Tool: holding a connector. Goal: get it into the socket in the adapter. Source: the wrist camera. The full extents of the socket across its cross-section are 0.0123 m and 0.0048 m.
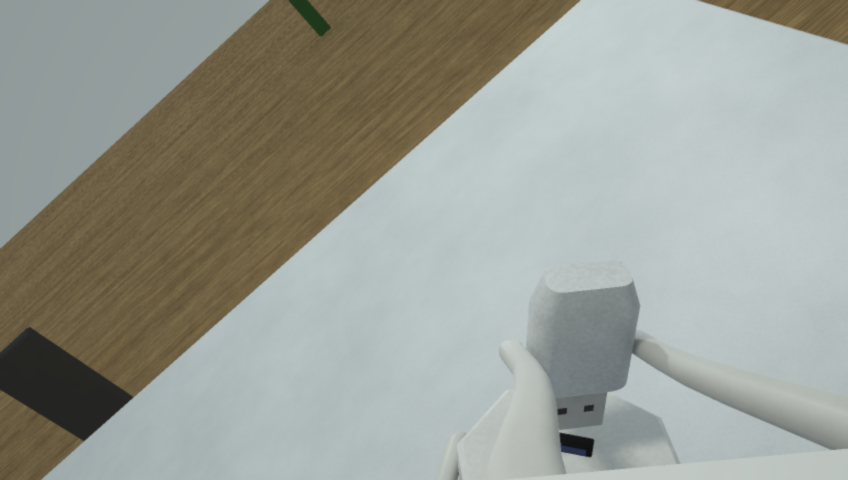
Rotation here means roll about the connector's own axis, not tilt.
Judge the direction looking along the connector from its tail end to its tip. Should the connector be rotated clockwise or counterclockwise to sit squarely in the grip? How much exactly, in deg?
clockwise, 2 deg

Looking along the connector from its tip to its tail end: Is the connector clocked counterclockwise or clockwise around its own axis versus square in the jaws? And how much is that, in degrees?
clockwise, 2 deg
